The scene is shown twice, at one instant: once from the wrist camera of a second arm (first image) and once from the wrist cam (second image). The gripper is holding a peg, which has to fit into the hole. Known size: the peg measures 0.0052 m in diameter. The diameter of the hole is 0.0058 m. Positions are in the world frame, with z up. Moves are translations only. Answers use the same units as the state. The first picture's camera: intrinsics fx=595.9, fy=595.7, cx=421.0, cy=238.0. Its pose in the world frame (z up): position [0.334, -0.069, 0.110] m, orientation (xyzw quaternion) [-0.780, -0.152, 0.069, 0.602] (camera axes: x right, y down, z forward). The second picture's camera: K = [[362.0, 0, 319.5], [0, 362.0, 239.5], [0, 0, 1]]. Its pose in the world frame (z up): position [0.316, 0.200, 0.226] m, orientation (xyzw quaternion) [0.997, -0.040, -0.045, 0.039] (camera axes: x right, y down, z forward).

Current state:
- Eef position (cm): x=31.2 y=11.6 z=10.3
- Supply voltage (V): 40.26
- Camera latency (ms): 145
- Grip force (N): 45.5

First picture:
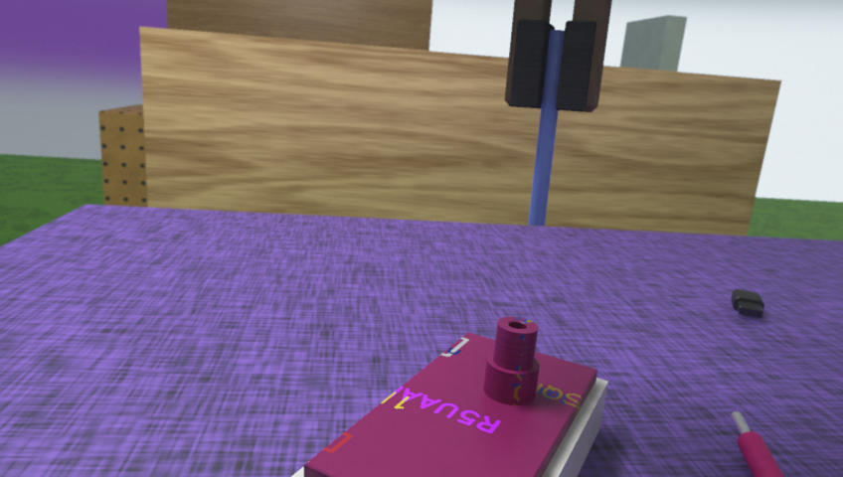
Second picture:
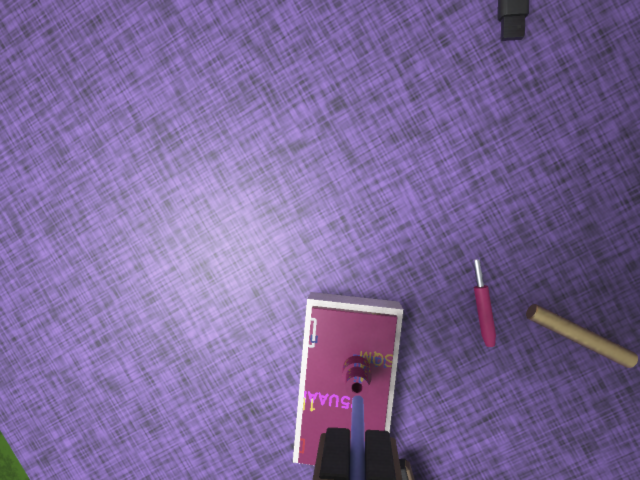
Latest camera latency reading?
145 ms

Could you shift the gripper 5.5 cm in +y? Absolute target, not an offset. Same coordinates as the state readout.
x=31.2 y=17.1 z=10.3

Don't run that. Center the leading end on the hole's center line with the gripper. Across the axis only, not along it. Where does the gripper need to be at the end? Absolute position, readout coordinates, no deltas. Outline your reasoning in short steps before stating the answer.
Now at x=31.2 y=11.6 z=10.3
Move by x=-0.1 y=-0.9 z=0.0
x: 31.2 - 0.1 = 31.1
y: 11.6 - 0.9 = 10.7
z: 10.3 + 0.0 = 10.3
=> x=31.1 y=10.7 z=10.3
